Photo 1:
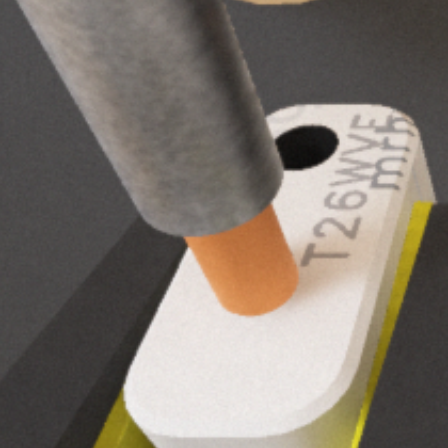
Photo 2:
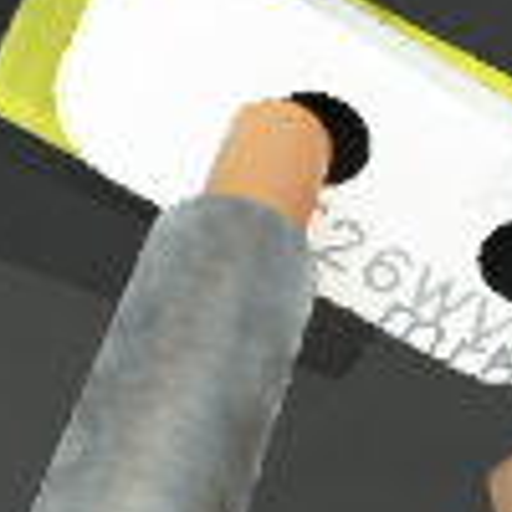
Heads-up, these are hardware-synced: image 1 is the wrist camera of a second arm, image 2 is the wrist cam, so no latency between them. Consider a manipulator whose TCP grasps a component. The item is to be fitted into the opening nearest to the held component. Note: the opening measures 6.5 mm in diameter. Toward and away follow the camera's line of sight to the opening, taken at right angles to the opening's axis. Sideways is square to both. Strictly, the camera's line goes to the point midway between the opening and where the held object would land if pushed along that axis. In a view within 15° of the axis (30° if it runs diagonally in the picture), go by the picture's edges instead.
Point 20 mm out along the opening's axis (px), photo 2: (265, 346)
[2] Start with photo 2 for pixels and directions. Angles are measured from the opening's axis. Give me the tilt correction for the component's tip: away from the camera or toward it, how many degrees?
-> Away from the camera, 3°
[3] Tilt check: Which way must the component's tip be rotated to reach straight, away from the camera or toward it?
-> The tip must be rotated 3° away from the camera.
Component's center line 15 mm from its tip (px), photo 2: (221, 298)
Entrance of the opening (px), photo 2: (317, 139)
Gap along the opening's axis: 0.0004 m
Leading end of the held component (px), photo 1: (259, 285)
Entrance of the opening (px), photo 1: (252, 270)
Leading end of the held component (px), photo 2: (280, 141)
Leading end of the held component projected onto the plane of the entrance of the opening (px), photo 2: (281, 138)
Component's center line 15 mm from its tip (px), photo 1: (198, 154)
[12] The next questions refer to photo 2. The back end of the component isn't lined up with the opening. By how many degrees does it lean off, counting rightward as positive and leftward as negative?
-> -3°
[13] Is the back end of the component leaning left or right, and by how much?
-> Left, 3°
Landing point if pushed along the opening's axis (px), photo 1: (260, 288)
